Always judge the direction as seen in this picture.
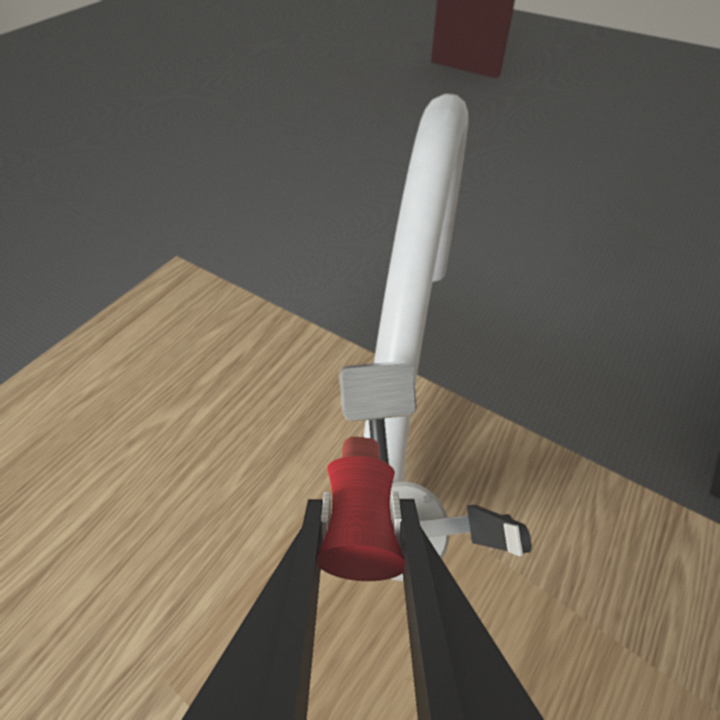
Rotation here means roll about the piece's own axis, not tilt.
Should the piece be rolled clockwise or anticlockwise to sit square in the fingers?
Anticlockwise
